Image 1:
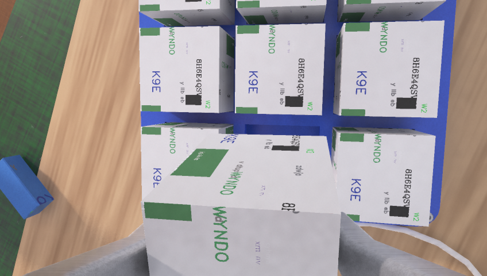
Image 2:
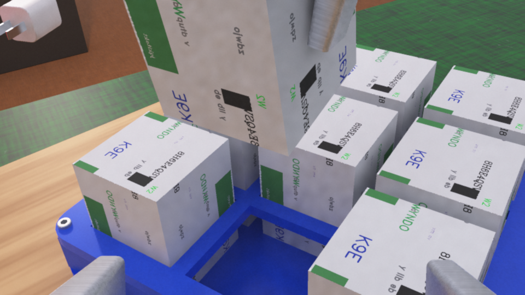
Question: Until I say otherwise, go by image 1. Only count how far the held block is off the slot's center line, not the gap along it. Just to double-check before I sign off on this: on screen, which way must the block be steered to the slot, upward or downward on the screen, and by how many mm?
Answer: Downward, 2.4 mm
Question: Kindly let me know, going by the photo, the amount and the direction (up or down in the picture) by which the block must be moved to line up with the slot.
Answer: Down, 2.4 mm
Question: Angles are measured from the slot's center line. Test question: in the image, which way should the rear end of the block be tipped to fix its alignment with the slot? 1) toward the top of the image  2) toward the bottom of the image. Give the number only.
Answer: 1
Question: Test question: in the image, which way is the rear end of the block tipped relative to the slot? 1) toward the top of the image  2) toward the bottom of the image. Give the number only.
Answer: 2
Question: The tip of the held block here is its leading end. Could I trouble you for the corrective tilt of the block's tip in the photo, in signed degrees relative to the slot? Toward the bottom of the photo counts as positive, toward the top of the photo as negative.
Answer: +10°
